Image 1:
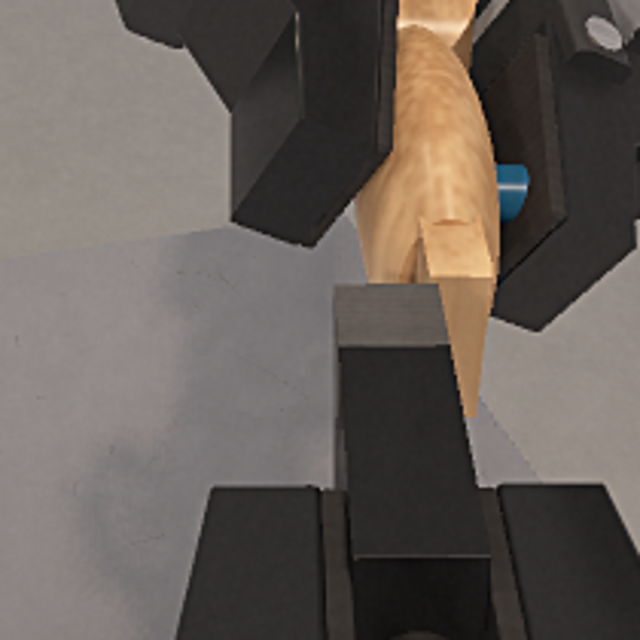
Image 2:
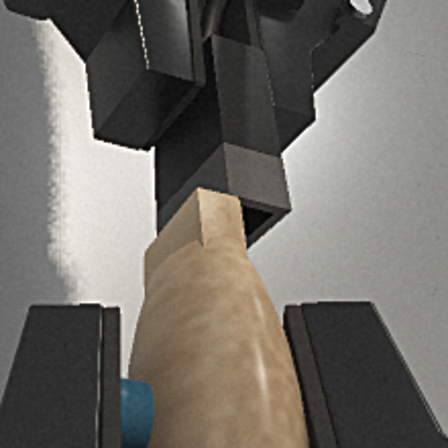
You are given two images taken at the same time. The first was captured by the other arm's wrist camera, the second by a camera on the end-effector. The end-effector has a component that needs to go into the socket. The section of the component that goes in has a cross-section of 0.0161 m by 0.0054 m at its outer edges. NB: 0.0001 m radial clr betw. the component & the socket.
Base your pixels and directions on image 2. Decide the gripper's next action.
Twist the component 2.3° clockwise, as seen from its tail end. Move the component 4 mm right and 5 mm to the far side. Then guide it straight in.
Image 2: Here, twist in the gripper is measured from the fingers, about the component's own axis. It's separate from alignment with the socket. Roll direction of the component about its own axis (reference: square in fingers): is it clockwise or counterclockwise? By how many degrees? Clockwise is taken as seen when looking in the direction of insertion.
Clockwise, 22.4°
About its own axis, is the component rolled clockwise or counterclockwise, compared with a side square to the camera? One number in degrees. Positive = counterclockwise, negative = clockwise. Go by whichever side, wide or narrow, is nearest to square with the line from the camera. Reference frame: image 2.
-27.7
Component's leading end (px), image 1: [453, 348]
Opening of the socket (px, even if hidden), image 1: [384, 376]
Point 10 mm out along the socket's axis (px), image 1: [374, 293]
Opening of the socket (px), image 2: [221, 238]
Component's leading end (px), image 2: [189, 224]
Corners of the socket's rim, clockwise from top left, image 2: [172, 262], [234, 203], [274, 213], [210, 270]
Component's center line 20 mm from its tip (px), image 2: [205, 422]
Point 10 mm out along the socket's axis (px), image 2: [230, 326]
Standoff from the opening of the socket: 1 mm
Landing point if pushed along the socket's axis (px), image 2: [188, 219]
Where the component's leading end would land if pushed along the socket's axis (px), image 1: [454, 353]
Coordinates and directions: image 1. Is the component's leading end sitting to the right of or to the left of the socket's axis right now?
Right
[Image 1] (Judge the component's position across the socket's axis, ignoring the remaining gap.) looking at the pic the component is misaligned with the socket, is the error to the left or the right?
to the right
